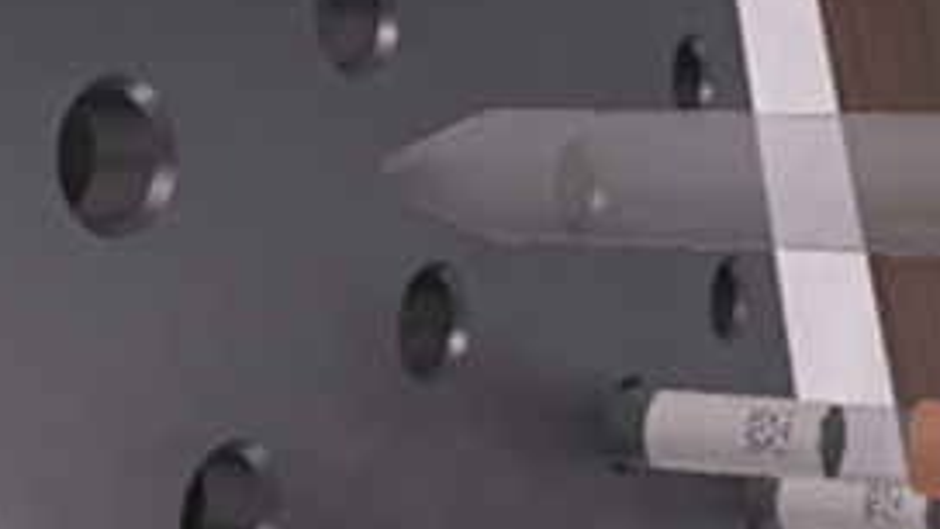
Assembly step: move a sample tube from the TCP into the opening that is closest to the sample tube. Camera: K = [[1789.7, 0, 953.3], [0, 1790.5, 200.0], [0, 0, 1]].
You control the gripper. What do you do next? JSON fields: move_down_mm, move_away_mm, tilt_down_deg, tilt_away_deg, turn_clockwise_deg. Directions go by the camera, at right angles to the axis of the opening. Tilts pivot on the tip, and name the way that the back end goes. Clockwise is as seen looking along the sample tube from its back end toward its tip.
{"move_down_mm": -0.5, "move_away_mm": 0.2, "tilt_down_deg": 0, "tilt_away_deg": 0, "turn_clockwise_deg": 0}
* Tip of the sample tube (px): [390, 172]
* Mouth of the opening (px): [118, 157]
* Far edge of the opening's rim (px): [167, 158]
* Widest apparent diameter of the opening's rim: 138 px
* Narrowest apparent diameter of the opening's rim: 100 px
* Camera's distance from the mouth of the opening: 14.6 cm
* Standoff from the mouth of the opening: 23.2 mm
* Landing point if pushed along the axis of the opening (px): [117, 163]
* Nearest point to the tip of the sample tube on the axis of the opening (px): [392, 165]
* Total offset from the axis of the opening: 0.5 mm
